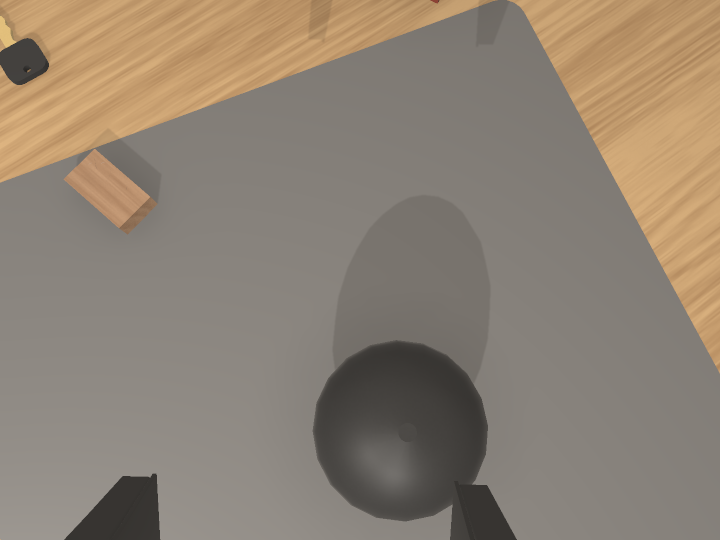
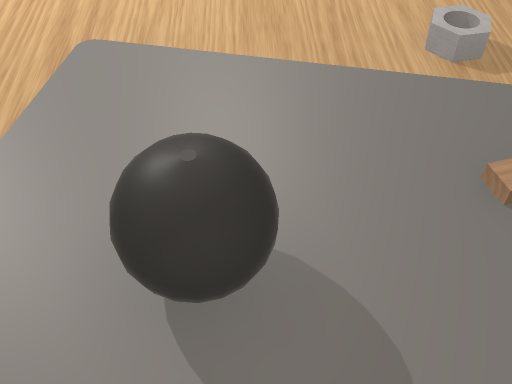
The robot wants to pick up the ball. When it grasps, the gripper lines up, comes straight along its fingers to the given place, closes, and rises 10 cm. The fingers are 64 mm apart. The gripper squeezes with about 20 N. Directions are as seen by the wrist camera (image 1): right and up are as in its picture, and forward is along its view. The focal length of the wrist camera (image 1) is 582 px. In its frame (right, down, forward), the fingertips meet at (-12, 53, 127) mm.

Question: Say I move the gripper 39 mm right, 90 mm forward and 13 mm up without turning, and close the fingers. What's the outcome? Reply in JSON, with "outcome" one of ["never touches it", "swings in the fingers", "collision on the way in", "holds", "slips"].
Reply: {"outcome": "collision on the way in"}
